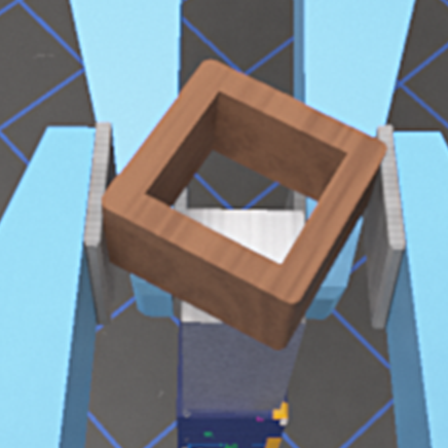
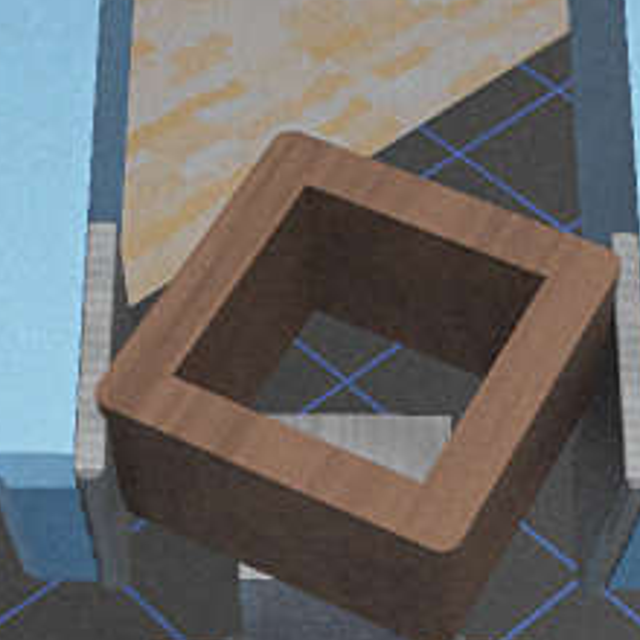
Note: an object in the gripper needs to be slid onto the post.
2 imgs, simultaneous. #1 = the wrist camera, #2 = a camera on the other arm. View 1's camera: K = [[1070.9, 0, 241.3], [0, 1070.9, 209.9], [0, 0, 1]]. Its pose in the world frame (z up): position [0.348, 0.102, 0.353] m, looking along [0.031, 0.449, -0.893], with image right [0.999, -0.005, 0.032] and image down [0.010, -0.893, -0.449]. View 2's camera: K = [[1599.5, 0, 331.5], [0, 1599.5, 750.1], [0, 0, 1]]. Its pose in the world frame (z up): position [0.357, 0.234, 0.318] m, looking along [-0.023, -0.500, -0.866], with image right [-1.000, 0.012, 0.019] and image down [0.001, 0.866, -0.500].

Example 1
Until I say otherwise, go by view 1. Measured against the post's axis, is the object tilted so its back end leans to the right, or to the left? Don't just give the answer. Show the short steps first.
Leading end at (239, 228)
10 mm back along its center line: (246, 184)
If it were straight, that would be at (242, 193)
The difference has a component of 2.6 px to the right
At about 8.53 px/mm, that's 2.6 / 8.53 = 0.3 mm
Its back end leans asin(0.3 / 10) = 2° that way, so its leading end points to the left
=> Right
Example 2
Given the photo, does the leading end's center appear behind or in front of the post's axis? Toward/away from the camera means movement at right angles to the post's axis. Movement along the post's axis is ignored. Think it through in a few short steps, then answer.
View 1: leading end at (239, 228), post at (244, 265)
View 2: leading end at (364, 443), post at (348, 494)
Let g be the gap along the axis, d the offset away from view 1's camera, and s the offset to the right in view 1
s ≈ -1.1 mm
In view 1 it looks 4.4 mm out along the axis: 0.38 g + 0.92 d + 0.01 s = 4.4
In view 2 it looks 3.6 mm out along the axis: 0.65 g - 0.76 d + 0.05 s = 3.6
Solving: g = 7.6 mm, d = 1.7 mm
=> Behind
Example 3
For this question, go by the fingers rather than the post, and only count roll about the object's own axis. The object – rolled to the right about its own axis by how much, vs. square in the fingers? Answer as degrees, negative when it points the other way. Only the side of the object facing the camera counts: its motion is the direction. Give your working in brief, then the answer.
Across its leading end, its midline runs from (152, 184) to (328, 274)
Square in the fingers, that would run from (138, 224) to (338, 233)
So it's rolled about 28° to the left
=> -28
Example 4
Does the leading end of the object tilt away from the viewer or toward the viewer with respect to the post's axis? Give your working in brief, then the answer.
If it were straight, the object would be seen about 24° from end-on
It's seen about 31° from end-on
Its back end leans 31 - 24 = 7° away from the viewer, so its leading end points toward the viewer
=> Toward
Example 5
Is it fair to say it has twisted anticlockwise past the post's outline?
No
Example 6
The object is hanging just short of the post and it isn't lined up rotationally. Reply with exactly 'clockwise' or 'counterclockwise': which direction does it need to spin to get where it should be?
counterclockwise
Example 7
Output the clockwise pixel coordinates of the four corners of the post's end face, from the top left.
(185, 209), (303, 211), (305, 323), (181, 321)
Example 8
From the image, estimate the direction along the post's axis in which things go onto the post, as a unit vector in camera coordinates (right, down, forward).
[-0.04, 0.43, 0.90]
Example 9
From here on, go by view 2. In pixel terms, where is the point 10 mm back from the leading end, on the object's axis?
(362, 351)
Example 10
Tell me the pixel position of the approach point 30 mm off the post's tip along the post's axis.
(357, 157)
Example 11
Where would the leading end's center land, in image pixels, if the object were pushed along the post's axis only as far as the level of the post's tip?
(361, 513)
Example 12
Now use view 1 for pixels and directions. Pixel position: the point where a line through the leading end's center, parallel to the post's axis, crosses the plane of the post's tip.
(236, 252)
